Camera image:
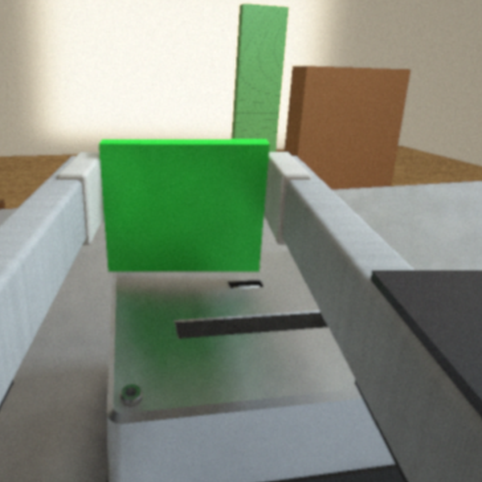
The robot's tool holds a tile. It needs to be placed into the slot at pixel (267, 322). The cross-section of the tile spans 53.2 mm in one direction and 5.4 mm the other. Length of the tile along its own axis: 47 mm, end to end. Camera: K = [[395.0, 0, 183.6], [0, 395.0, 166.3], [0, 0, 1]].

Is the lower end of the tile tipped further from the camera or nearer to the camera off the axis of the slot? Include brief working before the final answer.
Lower end at [183, 267]
30 mm back along its center line: [184, 190]
If it were straight, that would be at [186, 187]
The difference has a component of 3.0 px nearer to the camera
At about 0.96 px/mm, that's 3.0 / 0.96 = 3.1 mm
Its top leans asin(3.1 / 30) = 6° that way, so its lower end points further from the camera
Answer: Further
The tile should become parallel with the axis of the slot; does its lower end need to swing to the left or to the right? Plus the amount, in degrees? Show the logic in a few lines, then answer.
Lower end at [183, 267]
30 mm back along its center line: [184, 190]
If it were straight, that would be at [186, 187]
The difference has a component of 1.3 px to the left
At about 2.97 px/mm, that's 1.3 / 2.97 = 0.4 mm
Its top leans asin(0.4 / 30) = 1° that way, so its lower end points to the right
Answer: 1 degree left
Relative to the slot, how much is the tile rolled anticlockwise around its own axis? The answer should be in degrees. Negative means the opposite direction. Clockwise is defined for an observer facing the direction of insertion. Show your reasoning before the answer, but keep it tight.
Across its lower end, its midline runs from [109, 267] to [258, 268]
Matched to the slot, that would run from [108, 274] to [255, 261]
So it's rolled about 9° clockwise
Answer: -9
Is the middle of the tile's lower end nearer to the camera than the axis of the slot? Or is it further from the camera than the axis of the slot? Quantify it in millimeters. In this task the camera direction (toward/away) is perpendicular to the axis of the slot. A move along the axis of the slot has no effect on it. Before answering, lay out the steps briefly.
Lower end at [183, 267], slot at [267, 322]
Gap along the axis ≈ 5.1 mm
Pushed straight in, it lands at [183, 280]
Its miss has a component of 33.3 px further from the camera
Scale that way ≈ 1.7 px/mm
Offset = 33.3 / 1.7 = 19.6 mm
Answer: 19.6 mm further
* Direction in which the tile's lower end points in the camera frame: [0.00, 0.94, 0.34]
